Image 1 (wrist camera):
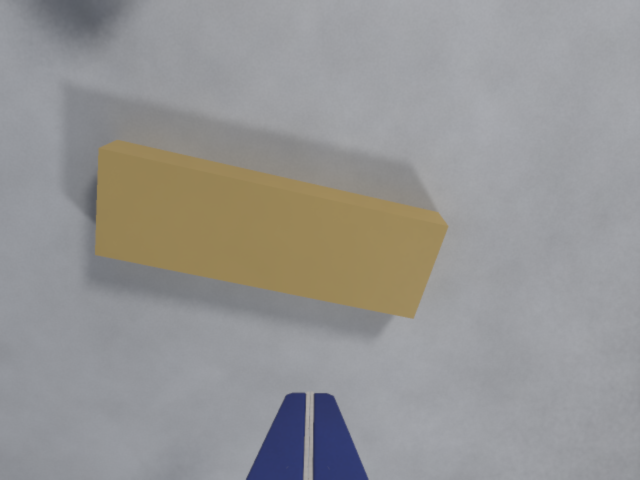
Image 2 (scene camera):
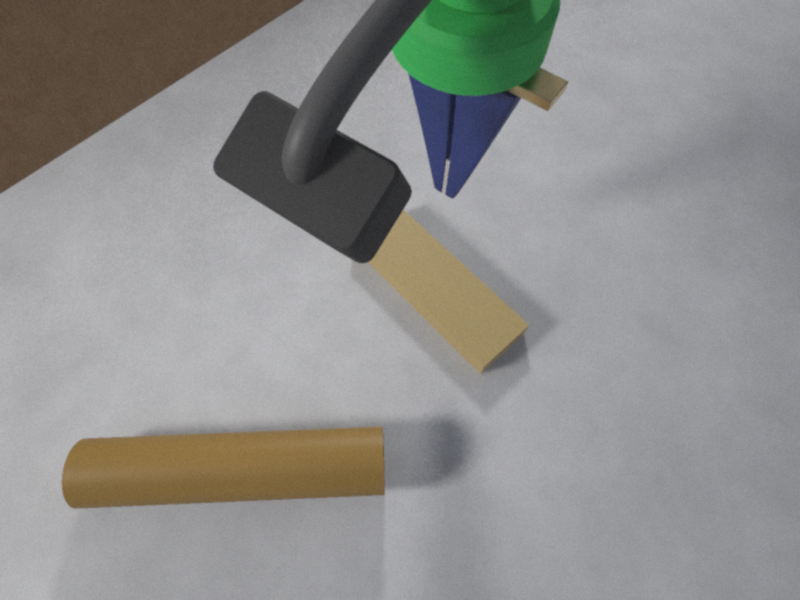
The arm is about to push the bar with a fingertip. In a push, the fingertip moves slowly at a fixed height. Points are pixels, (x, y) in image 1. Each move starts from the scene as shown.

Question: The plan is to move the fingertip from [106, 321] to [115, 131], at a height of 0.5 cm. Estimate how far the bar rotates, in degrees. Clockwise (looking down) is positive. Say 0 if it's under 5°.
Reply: 32

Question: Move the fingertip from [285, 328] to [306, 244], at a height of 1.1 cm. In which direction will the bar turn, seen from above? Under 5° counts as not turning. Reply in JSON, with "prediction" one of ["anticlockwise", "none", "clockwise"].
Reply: {"prediction": "anticlockwise"}

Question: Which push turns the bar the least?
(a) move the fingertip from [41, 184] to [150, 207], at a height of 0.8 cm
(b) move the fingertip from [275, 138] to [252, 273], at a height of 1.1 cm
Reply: (a)

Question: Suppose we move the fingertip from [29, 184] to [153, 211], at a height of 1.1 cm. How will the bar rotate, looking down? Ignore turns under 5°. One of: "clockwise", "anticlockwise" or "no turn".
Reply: no turn

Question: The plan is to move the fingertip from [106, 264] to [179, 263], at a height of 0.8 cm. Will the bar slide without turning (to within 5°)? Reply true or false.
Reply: true

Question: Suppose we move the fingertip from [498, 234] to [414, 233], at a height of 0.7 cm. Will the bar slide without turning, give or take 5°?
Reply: Yes.

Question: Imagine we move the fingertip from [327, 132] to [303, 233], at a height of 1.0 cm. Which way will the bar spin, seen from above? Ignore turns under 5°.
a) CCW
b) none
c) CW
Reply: c
